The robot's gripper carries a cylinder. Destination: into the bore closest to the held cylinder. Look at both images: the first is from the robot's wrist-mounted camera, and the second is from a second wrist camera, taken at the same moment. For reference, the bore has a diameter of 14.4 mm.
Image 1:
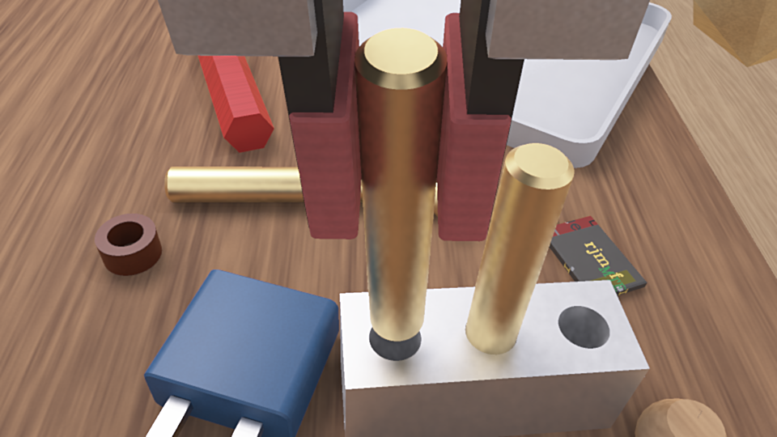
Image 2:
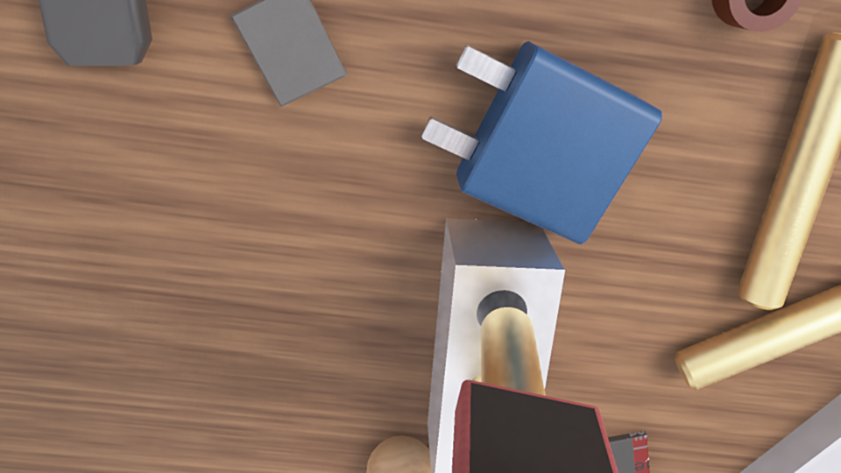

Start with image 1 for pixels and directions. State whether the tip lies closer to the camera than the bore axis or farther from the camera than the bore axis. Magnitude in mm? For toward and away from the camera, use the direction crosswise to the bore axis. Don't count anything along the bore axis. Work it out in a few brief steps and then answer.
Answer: Image 1: tip at (397, 318), bore at (395, 337)
Image 2: tip at (506, 328), bore at (501, 312)
Let g be the gap along the axis, d the offset away from image 1's camera, and s the offset to the right in image 1
s ≈ 0.0 mm
In image 1 it looks 4.9 mm out along the axis: 0.56 g + 0.83 d = 4.9
In image 2 it looks 0.0 mm across the axis (right is positive): 0.84 d - 0.54 s = 0.0
Solving: g = 8.8 mm, d = 0.0 mm
Answer: 0.0 mm

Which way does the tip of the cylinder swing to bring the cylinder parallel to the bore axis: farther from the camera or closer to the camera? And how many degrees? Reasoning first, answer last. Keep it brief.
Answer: Tip at (397, 318)
50 mm back along its center line: (398, 198)
If it were straight, that would be at (411, 175)
The difference has a component of 22.7 px closer to the camera
At about 3.36 px/mm, that's 22.7 / 3.36 = 6.8 mm
Its rear end leans asin(6.8 / 50) = 8° that way, so its tip points farther from the camera
Answer: 8° closer

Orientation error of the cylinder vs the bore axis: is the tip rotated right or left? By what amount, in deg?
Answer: 2° right
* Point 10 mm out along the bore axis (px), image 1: (397, 315)
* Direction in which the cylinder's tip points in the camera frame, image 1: [0.00, 0.60, 0.80]
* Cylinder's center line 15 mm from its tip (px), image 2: (509, 356)
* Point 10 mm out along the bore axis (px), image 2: (507, 331)
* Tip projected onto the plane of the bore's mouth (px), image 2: (501, 312)
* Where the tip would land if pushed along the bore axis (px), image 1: (395, 337)
